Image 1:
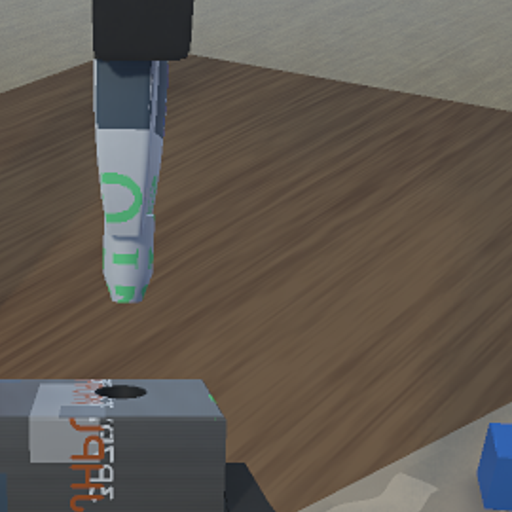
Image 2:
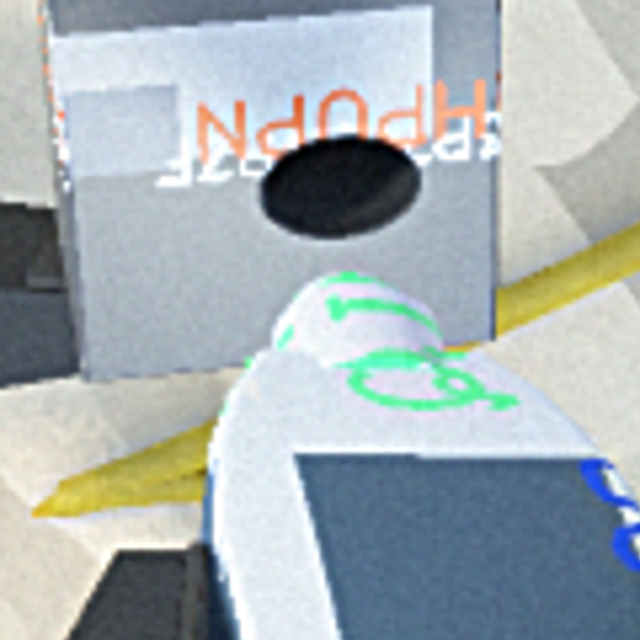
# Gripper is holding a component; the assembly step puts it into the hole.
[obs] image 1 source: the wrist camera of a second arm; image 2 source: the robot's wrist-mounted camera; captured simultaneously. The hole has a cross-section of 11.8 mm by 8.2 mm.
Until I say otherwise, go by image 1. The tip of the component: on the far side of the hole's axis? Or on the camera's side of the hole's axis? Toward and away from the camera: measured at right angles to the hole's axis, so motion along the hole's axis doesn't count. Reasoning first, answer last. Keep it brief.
Image 1: tip at (127,300), hole at (121,391)
Image 2: tip at (346,302), hole at (340,187)
Let g be the gap along the axis, d the offset away from image 1's camera, and s the offset to the right in image 1
s ≈ 0.9 mm
In image 1 it looks 14.5 mm out along the axis: 0.98 g + 0.18 d = 14.5
In image 2 it looks -2.2 mm across the axis (right is positive): 0.96 d - 0.29 s = -2.2
Solving: g = 15.2 mm, d = -2.0 mm
=> Camera's side
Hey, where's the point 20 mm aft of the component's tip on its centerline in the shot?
(130,168)
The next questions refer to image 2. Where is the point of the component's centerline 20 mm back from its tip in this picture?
(395,464)
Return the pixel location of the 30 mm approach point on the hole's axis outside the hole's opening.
(414,402)
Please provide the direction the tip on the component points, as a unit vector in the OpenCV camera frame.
[-0.18, -0.61, 0.77]
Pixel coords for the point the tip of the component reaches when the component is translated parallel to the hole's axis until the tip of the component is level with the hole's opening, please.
(313,200)
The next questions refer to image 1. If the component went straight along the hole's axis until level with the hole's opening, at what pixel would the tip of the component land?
(126,394)
